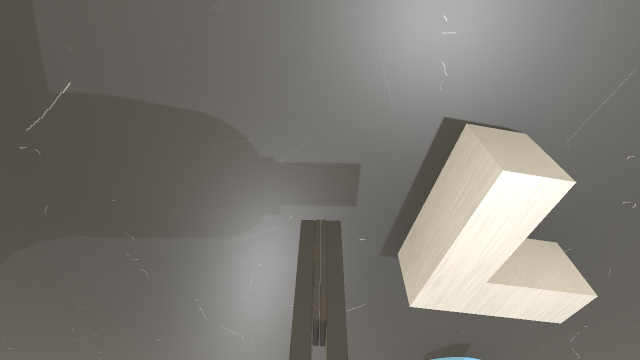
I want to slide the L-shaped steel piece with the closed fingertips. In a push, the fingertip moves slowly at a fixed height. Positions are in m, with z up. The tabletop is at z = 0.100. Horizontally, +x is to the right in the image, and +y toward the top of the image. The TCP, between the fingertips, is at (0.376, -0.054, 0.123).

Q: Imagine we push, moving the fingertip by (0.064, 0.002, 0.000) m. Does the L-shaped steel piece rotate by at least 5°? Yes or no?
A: Yes

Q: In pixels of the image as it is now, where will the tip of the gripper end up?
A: (489, 231)

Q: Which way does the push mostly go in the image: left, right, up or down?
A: right

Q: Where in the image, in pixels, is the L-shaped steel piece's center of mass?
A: (483, 248)

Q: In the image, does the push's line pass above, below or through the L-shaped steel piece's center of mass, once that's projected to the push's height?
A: Above it

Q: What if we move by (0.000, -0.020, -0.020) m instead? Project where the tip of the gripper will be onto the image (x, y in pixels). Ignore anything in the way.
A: (321, 229)

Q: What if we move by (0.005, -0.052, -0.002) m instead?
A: (330, 301)
